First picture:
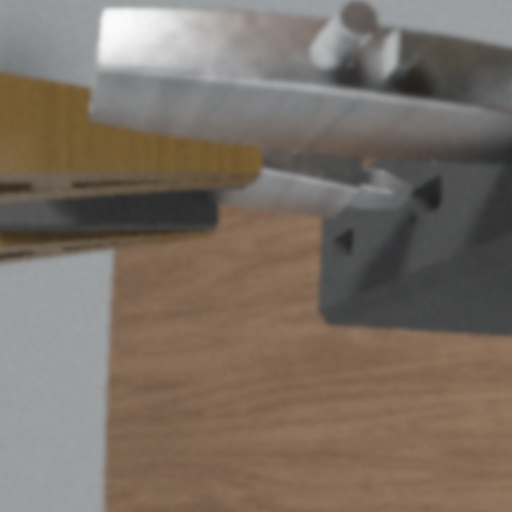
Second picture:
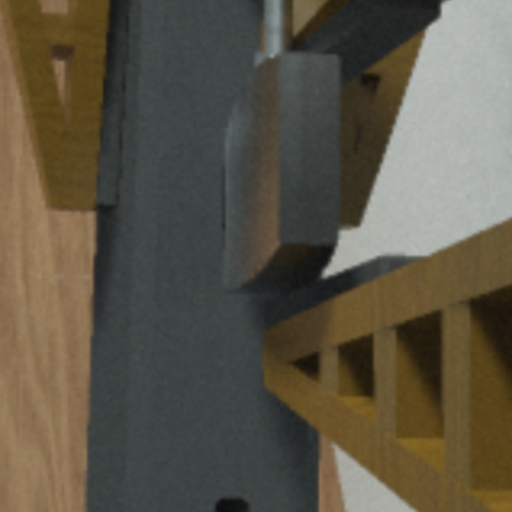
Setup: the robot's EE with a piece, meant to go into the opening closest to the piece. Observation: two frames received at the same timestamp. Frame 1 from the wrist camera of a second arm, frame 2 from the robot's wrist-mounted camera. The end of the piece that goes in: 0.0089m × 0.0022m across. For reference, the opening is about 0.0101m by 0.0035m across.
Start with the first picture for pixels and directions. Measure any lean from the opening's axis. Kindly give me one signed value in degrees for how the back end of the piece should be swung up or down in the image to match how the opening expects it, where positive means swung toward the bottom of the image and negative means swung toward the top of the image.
+6.1°
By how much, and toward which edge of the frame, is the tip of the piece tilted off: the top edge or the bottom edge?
6.1° toward the bottom edge
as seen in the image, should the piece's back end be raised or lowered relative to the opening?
it should be lowered.
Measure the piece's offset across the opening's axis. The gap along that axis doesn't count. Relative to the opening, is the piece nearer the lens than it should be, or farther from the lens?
Farther
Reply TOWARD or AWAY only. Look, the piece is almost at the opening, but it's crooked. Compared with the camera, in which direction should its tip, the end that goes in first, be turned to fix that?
AWAY
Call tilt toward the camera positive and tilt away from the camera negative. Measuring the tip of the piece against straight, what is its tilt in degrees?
+5.1°
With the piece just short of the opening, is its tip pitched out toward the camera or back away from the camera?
Out toward the camera
